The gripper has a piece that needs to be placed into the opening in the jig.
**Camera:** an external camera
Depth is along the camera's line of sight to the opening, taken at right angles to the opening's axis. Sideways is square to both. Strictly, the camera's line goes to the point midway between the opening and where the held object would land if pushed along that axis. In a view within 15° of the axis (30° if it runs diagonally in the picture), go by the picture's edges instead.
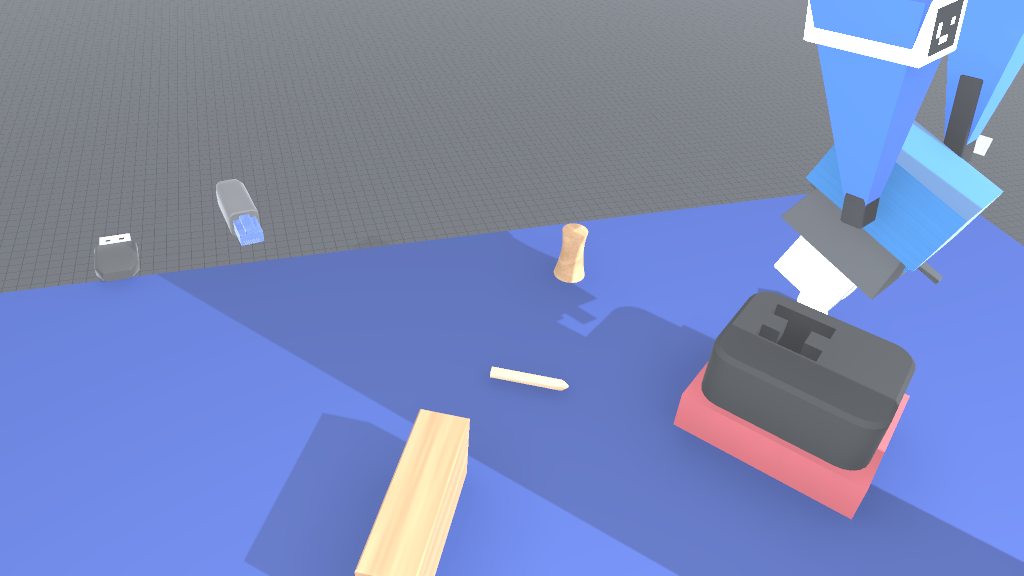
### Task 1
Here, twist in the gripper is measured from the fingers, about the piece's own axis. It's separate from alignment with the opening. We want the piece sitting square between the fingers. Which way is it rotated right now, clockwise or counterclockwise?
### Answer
Right now it's rotated counterclockwise, by 4.3°.
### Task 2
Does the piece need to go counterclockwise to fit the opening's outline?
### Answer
Yes
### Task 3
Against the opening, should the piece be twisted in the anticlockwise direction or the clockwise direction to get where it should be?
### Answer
anticlockwise
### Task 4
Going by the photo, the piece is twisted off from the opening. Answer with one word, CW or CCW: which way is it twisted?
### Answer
CW
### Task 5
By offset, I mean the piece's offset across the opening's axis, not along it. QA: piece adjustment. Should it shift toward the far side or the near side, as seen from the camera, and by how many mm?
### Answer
Far side, 8.9 mm
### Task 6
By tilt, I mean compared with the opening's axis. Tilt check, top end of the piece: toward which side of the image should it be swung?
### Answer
Left
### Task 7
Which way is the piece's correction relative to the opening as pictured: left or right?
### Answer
Right
